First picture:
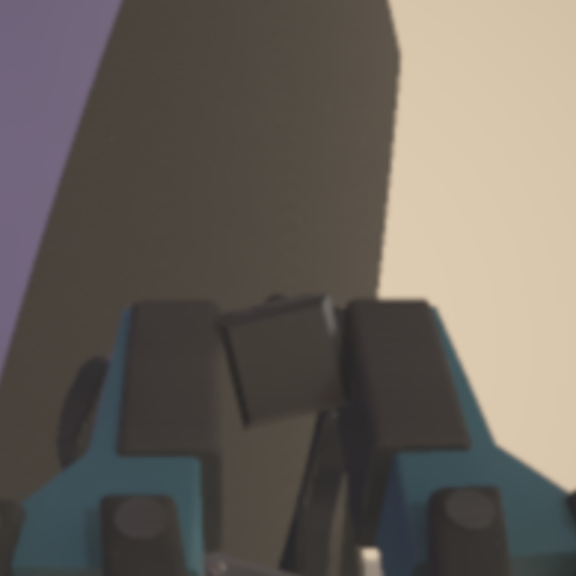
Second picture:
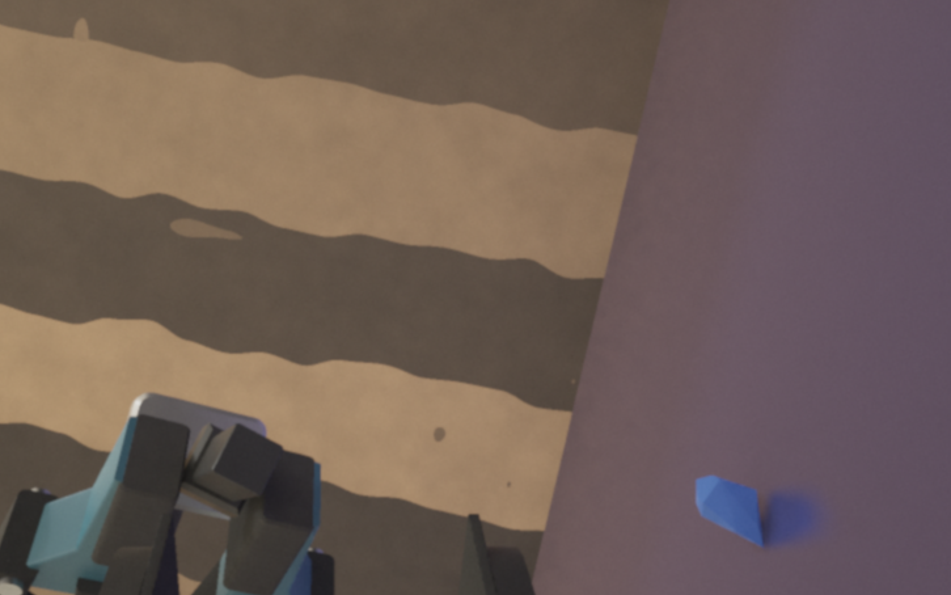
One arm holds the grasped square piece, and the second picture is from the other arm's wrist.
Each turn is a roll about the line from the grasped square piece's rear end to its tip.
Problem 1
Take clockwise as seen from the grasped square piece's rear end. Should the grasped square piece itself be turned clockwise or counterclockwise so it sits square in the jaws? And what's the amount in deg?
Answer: clockwise, 13°
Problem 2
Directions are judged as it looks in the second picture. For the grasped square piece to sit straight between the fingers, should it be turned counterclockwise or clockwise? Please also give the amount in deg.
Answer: counterclockwise, 13°
